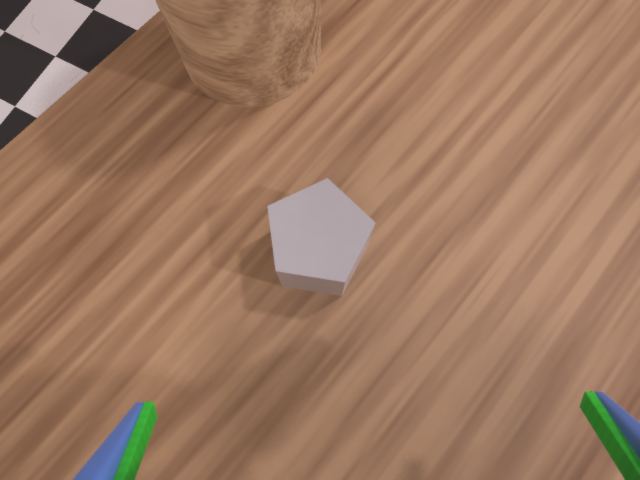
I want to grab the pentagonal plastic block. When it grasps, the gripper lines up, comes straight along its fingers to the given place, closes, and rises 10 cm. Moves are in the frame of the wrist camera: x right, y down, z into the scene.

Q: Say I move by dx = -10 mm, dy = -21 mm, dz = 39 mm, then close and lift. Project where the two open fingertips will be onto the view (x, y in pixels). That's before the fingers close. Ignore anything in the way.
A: [167, 294] and [480, 287]

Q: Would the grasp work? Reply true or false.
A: false

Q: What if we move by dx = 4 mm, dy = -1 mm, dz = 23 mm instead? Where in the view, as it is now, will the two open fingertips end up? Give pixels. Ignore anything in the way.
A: [200, 373] and [550, 364]

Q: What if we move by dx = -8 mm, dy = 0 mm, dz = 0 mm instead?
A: [122, 408] and [547, 398]
